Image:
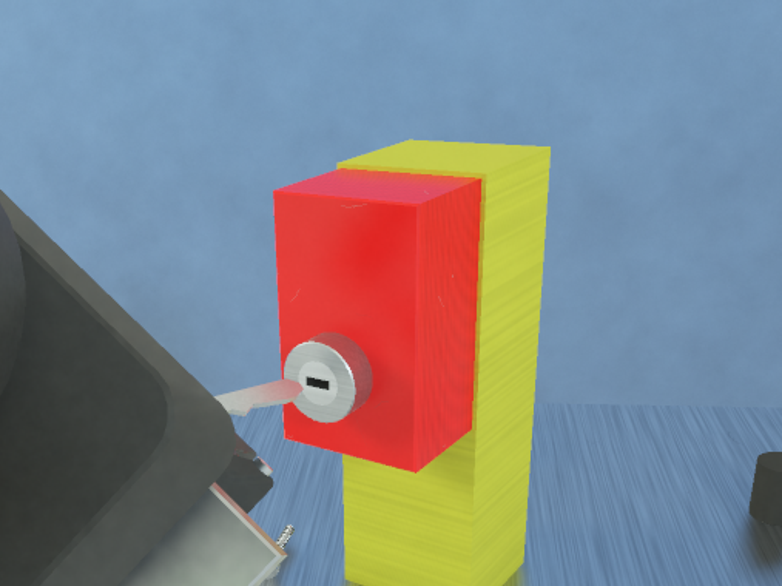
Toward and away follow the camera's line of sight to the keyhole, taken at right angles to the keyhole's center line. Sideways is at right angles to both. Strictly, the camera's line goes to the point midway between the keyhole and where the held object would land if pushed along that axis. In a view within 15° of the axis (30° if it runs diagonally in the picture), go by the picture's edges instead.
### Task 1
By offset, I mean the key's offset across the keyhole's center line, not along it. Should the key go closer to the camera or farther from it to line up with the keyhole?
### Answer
Farther
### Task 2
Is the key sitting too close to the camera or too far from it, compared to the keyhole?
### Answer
Too close
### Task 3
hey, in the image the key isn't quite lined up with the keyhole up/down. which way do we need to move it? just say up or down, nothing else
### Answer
down
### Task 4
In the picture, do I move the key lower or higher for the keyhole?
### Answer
Move it lower in the picture.
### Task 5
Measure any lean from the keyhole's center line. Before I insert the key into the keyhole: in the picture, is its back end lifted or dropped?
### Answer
Lifted
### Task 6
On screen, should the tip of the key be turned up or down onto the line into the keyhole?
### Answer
up
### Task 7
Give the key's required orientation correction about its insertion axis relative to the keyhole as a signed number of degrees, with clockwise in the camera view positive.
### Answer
-34°
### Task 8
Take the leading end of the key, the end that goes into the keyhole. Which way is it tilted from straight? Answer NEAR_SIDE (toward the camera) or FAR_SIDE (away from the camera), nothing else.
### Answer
NEAR_SIDE
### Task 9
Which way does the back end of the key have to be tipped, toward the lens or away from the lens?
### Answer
Toward the lens
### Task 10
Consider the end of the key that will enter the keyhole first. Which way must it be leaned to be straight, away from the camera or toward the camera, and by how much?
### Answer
Away from the camera, 14°
